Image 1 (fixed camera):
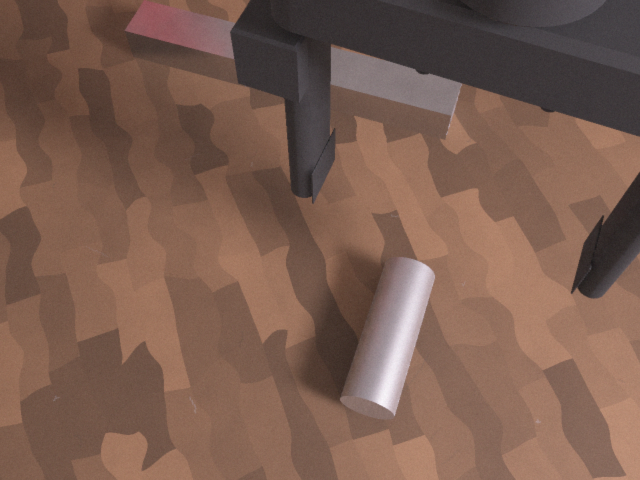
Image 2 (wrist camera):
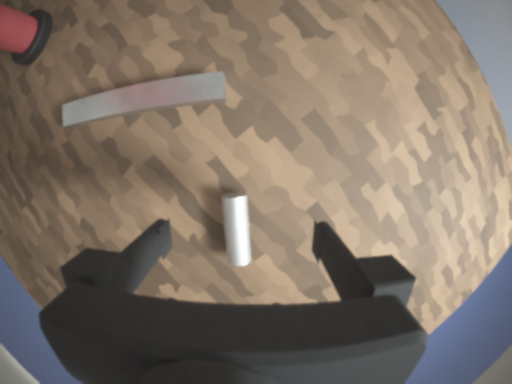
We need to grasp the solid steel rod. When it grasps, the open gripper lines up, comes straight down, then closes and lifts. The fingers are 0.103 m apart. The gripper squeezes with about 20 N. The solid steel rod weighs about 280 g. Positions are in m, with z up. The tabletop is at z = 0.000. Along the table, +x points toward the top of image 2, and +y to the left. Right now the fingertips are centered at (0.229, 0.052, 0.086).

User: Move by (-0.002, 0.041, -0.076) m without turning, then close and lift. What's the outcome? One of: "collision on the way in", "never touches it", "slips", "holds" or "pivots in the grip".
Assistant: holds

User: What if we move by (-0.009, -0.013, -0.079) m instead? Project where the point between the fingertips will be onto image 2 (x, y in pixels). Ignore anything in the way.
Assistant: (258, 213)

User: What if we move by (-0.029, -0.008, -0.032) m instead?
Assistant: (252, 251)

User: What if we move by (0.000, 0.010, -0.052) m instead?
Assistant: (233, 213)

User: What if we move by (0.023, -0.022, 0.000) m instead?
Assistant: (273, 204)
